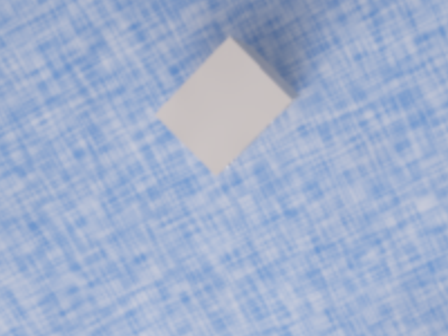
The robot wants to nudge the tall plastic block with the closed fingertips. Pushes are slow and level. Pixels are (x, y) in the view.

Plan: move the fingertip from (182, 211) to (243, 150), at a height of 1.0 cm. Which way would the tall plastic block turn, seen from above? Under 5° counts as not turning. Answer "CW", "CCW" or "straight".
CCW
